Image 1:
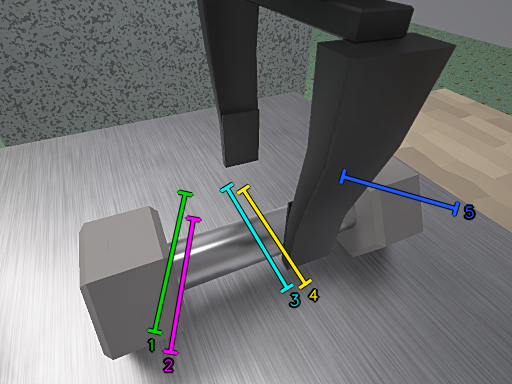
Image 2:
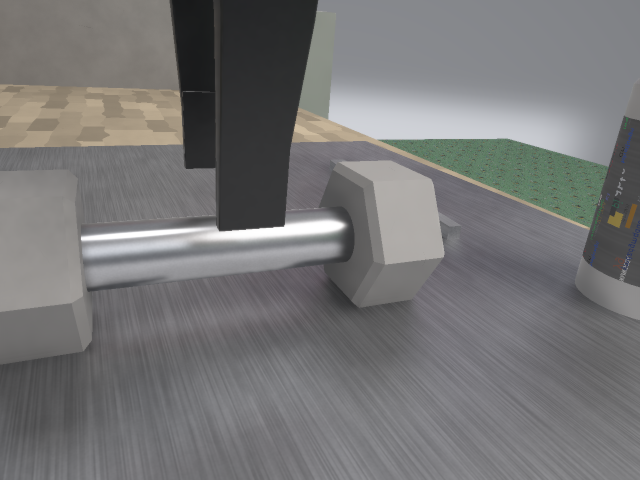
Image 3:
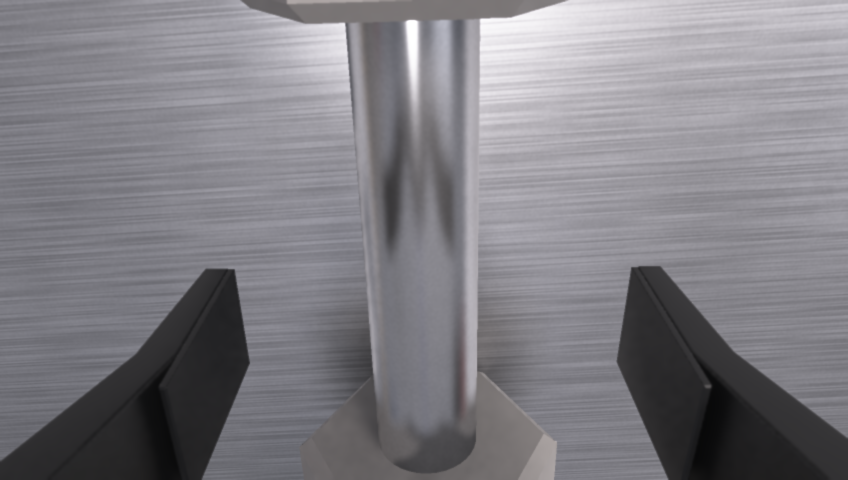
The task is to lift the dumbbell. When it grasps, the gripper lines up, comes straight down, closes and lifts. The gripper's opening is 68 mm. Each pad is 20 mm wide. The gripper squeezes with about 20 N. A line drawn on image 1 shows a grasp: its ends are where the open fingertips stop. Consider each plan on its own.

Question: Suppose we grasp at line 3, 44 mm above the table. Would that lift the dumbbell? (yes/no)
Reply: no

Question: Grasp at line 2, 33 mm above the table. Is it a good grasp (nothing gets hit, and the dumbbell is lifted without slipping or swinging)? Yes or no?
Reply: No
